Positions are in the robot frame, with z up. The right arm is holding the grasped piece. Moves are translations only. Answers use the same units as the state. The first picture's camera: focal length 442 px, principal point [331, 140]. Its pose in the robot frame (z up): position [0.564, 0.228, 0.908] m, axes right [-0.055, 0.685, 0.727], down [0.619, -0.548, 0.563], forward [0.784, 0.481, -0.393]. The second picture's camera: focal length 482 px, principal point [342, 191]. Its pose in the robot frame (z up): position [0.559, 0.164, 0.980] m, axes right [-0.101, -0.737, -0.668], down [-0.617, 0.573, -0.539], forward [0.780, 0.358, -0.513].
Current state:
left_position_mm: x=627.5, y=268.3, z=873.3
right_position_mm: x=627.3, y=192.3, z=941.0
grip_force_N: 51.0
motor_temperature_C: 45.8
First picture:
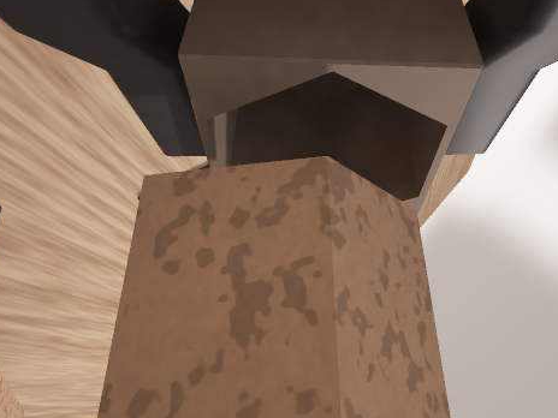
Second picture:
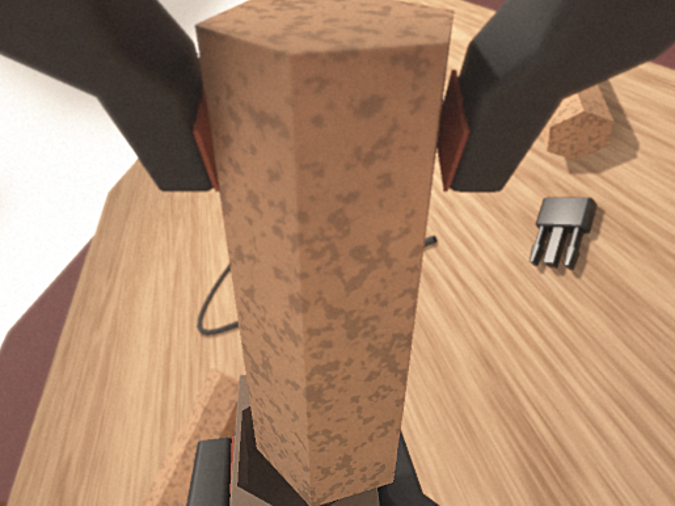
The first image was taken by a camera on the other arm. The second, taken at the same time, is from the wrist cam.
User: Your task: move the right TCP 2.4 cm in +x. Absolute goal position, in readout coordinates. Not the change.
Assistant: x=651.3, y=192.3, z=941.0
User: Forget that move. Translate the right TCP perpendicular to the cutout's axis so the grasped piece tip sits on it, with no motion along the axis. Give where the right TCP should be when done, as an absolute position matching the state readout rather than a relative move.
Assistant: x=629.8, y=197.5, z=946.3
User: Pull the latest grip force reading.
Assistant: 51.0 N
